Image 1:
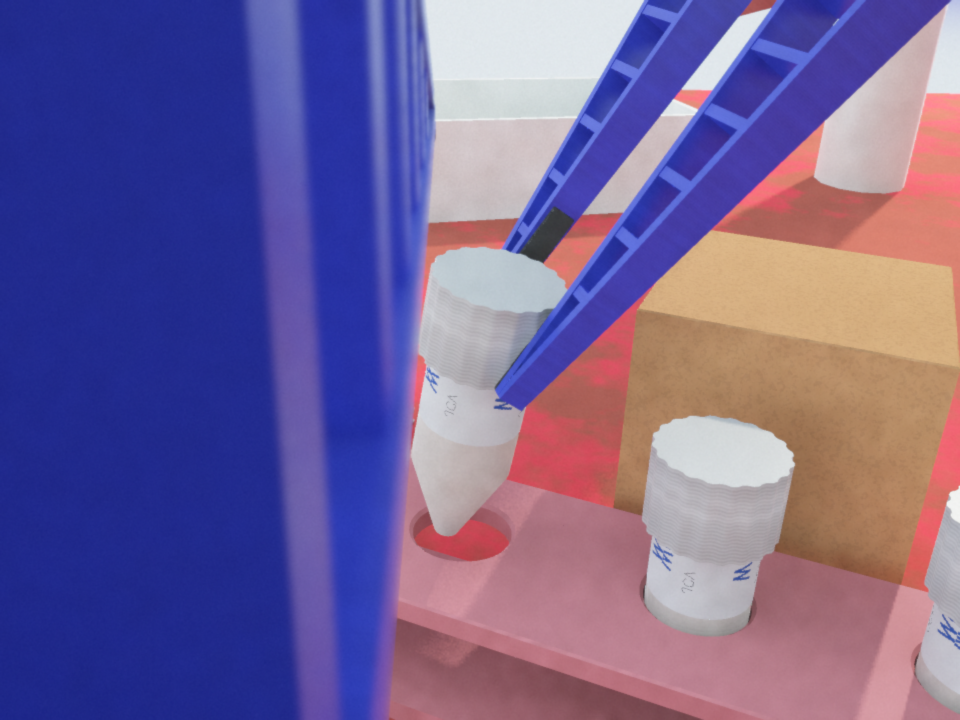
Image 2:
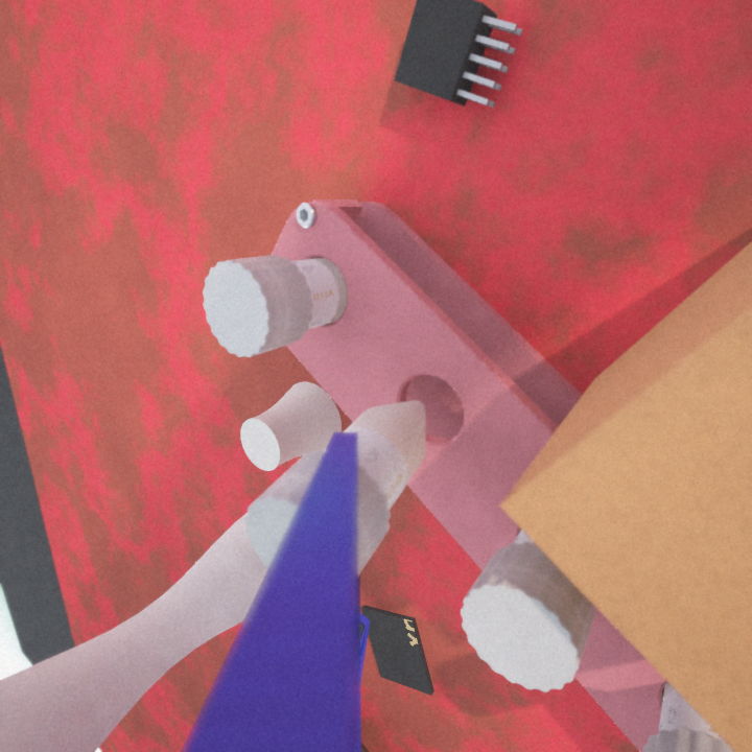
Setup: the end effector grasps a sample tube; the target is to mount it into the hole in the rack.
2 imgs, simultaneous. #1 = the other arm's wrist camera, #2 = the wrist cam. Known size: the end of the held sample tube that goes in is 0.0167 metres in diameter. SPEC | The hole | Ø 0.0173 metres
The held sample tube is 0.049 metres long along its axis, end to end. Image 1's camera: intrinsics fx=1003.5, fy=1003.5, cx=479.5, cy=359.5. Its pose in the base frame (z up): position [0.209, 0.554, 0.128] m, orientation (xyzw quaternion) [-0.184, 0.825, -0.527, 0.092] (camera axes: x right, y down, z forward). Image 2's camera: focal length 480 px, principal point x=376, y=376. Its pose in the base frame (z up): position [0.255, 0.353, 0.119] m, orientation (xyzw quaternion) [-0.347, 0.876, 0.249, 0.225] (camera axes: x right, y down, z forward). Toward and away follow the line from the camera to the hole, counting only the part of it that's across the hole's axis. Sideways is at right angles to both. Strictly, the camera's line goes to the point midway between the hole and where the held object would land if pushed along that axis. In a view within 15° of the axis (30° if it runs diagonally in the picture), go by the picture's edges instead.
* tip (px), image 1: x=446, y=528
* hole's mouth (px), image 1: x=462, y=529
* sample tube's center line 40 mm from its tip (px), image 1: x=488, y=330
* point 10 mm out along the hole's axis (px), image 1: x=464, y=480
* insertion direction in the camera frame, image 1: [-0.04, 0.90, 0.43]
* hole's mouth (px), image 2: x=429, y=410
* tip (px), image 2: x=417, y=408
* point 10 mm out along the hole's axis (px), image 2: x=407, y=425
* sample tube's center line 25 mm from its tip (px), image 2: x=367, y=466
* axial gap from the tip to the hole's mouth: 1 mm
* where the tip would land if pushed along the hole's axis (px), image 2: x=418, y=407
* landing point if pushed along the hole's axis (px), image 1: x=446, y=530
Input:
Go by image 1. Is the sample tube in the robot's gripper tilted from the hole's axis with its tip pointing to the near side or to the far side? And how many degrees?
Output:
far side, 5 degrees
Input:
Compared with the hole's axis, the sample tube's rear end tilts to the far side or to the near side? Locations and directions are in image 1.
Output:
near side
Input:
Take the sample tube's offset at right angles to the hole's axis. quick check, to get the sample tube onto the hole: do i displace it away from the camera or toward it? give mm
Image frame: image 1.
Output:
away from the camera, 1 mm
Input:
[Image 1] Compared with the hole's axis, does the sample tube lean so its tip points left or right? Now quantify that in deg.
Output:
left, 8 degrees
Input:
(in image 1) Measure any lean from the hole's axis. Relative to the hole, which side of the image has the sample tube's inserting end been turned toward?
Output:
Left
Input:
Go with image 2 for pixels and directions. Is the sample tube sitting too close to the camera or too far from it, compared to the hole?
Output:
Too far
